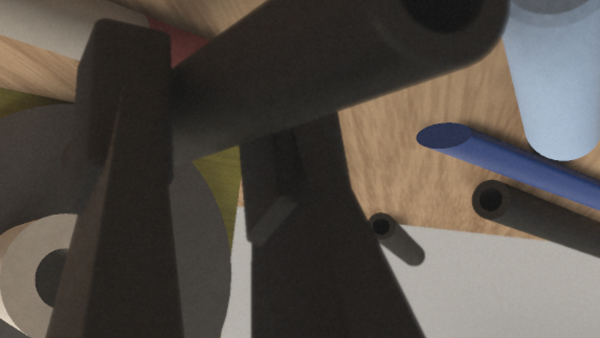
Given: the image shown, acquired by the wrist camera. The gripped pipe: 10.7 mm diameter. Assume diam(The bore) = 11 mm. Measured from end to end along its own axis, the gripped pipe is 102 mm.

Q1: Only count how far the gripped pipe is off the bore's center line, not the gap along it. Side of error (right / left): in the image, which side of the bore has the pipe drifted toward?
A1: Right
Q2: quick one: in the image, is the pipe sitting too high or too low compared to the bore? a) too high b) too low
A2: a
